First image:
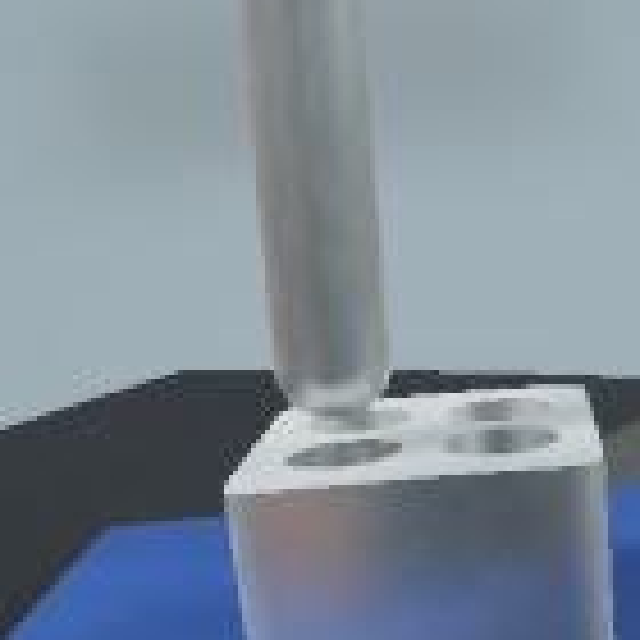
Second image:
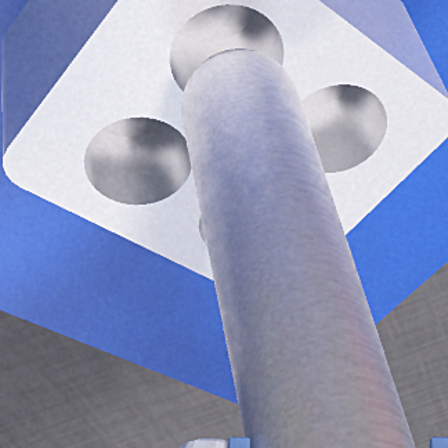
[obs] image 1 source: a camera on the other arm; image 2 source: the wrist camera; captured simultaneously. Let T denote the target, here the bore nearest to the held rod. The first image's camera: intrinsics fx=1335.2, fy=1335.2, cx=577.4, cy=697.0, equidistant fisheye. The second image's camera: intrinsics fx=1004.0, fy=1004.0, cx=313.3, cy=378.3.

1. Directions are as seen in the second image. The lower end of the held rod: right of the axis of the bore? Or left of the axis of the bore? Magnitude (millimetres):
0 mm
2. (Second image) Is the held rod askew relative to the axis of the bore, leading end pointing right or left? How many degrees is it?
0 degrees
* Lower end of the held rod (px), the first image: [338, 417]
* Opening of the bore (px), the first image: [342, 453]
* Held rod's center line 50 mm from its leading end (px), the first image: [306, 66]
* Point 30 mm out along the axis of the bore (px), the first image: [320, 246]
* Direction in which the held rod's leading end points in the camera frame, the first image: [0.05, 0.91, 0.41]
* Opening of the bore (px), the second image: [227, 58]
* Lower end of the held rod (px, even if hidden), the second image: [232, 78]
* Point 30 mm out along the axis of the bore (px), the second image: [261, 186]
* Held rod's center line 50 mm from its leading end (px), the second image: [298, 327]
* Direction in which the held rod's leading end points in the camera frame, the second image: [-0.20, -0.75, 0.63]
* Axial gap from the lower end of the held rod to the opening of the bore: 5 mm
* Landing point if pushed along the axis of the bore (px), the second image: [227, 58]
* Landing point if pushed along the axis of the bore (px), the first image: [342, 453]
